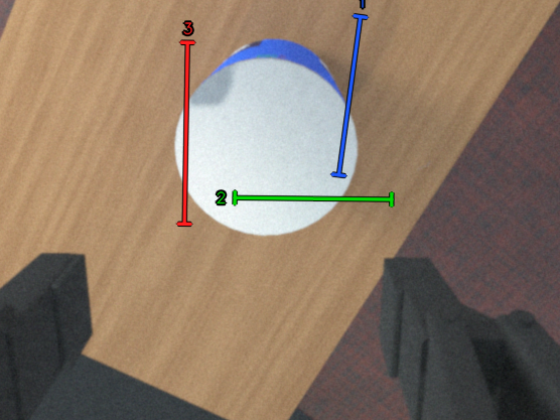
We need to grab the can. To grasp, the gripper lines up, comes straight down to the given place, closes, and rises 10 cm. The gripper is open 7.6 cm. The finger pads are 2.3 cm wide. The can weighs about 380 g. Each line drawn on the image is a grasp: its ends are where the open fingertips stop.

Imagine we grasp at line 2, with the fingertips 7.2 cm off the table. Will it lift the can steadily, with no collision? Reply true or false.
false
